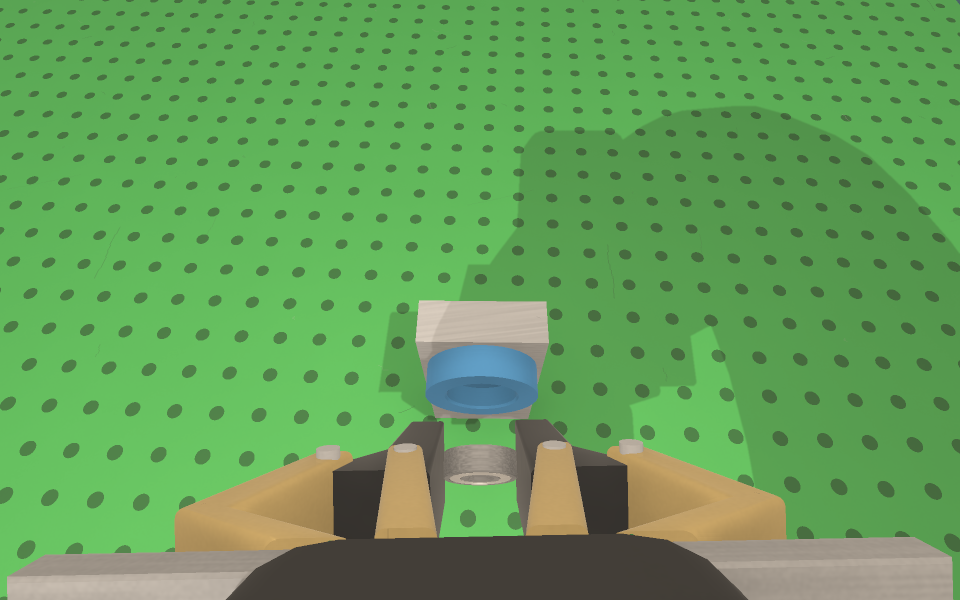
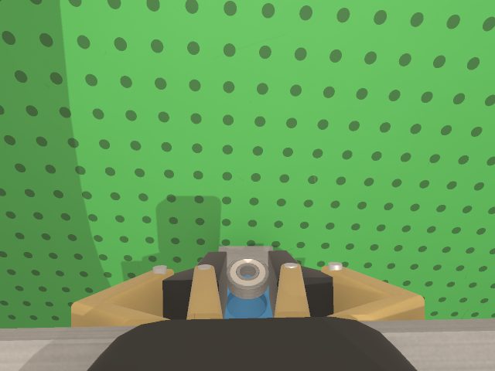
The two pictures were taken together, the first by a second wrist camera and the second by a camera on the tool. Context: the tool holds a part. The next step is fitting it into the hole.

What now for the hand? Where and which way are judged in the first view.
Shift the part 2.6 mm further from the camera. Then slide it straight in.
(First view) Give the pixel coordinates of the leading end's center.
(480, 453)
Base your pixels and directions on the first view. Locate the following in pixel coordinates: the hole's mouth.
(481, 397)
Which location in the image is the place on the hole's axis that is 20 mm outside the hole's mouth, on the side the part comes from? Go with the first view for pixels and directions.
(480, 469)
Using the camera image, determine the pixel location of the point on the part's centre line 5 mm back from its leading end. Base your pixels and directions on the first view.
(480, 473)
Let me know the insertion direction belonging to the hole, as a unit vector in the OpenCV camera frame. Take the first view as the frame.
[0.01, -0.86, 0.51]
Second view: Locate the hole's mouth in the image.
(246, 300)
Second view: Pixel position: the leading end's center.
(247, 281)
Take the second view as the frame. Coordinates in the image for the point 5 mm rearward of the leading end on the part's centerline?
(247, 273)
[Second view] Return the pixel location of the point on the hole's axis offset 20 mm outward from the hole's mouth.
(247, 271)
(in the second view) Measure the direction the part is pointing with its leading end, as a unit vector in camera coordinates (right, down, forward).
[0.00, 0.87, 0.49]
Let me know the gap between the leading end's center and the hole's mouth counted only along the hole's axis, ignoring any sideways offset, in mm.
16.4 mm
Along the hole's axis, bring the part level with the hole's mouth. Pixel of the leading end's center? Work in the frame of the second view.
(247, 305)
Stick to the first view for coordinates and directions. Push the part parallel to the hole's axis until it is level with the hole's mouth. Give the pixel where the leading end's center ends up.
(480, 393)
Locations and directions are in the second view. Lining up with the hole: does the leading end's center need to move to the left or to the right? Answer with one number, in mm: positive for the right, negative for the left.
-0.3
